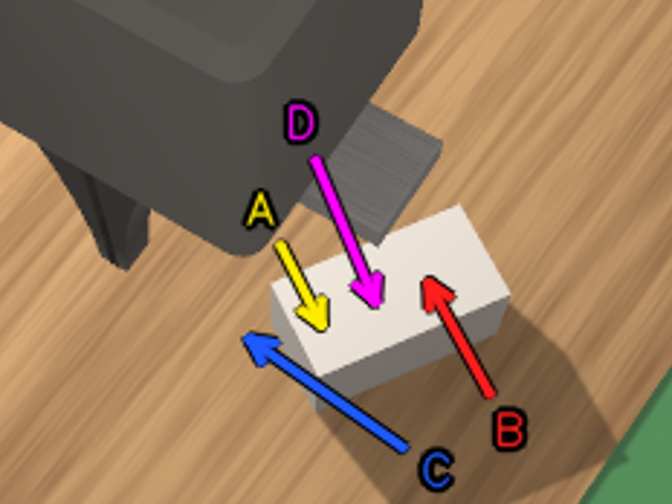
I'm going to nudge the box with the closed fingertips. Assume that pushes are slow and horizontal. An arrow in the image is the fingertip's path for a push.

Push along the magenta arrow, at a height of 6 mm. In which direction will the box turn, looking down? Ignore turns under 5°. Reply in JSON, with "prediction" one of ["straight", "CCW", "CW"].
{"prediction": "straight"}

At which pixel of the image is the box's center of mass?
(386, 309)

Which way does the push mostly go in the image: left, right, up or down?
down

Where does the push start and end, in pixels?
From (315, 159) to (375, 302)
